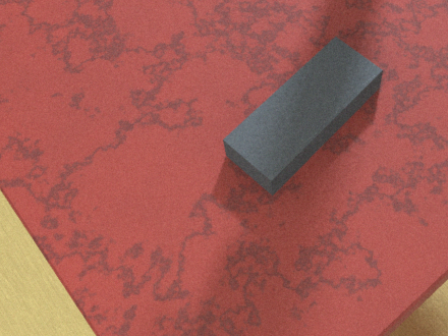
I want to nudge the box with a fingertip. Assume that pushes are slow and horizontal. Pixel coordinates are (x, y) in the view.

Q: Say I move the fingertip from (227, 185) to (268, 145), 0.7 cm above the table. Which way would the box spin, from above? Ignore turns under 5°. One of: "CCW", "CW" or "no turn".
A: no turn
